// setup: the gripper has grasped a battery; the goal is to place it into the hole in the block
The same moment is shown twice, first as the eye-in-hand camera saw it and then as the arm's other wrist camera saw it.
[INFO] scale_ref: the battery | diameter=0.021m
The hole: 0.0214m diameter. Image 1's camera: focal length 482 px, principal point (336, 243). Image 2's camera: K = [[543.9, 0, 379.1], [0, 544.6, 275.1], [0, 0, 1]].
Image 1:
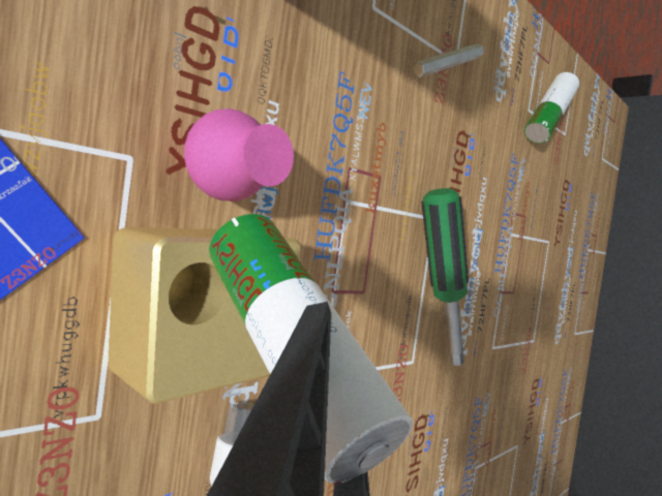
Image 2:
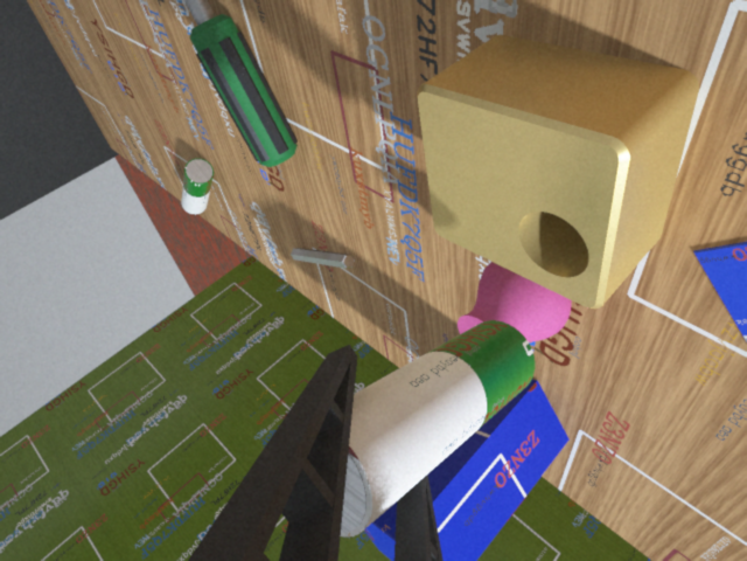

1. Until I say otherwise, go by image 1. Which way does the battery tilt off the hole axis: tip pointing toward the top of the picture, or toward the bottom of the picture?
Up

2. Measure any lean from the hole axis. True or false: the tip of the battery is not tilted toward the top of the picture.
False

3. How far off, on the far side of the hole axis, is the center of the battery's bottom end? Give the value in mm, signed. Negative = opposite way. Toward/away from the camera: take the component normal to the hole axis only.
-7

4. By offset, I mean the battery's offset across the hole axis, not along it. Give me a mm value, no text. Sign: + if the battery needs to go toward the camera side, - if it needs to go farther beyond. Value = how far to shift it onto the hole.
-7

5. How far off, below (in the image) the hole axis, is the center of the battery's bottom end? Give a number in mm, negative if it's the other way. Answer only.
-19

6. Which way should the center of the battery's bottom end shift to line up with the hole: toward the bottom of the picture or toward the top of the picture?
Down
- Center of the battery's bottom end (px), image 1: (243, 242)
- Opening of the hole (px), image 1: (198, 293)
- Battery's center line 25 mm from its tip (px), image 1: (278, 300)
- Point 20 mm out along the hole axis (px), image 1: (231, 306)
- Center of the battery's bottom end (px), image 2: (498, 357)
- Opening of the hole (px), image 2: (552, 245)
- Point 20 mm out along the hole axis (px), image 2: (508, 289)
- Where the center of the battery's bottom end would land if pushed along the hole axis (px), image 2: (552, 298)
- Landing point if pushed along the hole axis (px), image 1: (198, 233)

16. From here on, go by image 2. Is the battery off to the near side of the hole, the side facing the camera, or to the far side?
far

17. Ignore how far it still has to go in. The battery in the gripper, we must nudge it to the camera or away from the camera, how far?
To the camera, 18 mm.
